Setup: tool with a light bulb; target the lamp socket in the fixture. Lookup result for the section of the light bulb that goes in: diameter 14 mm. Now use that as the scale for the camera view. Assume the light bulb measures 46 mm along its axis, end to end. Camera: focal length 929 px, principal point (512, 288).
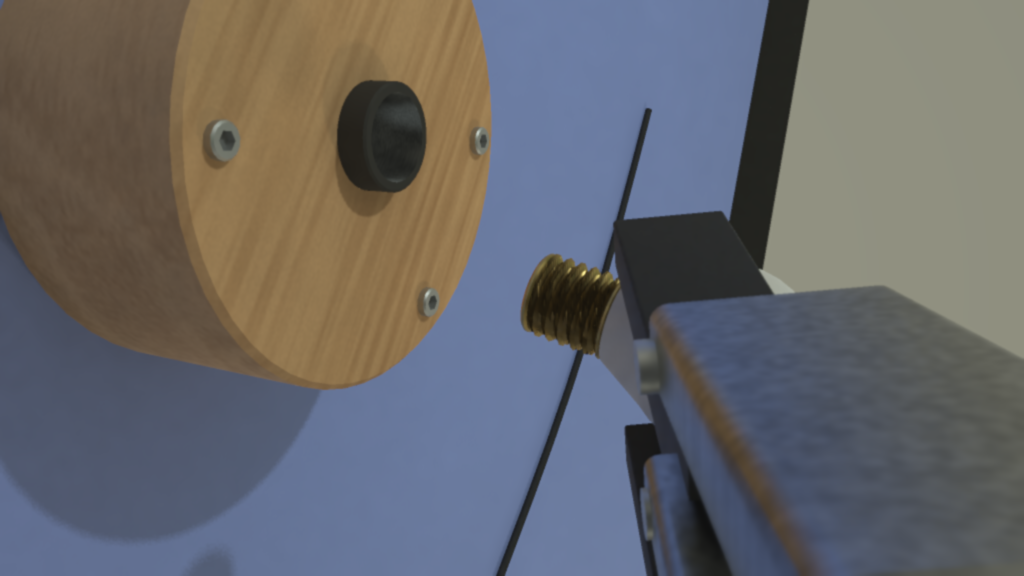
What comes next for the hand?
Tilt the light bulb's rear end 12° toward the top of the picture and 5° nearer to the camera, pivoting on its leading end. Shift the light bulb 23 mm toward the top of the picture and 5 mm nearer to the camera. Then guide it straight in.
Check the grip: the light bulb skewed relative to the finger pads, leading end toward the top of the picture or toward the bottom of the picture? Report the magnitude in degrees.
up, 13°
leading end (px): (538, 291)
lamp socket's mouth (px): (397, 137)
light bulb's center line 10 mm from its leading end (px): (594, 312)
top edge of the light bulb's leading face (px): (550, 252)
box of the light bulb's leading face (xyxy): [519, 252, 556, 330]
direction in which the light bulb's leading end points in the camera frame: [-0.88, -0.32, 0.35]
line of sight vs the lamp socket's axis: 56°
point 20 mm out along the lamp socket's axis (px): (502, 143)
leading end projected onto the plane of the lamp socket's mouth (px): (403, 273)
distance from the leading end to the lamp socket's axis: 24 mm
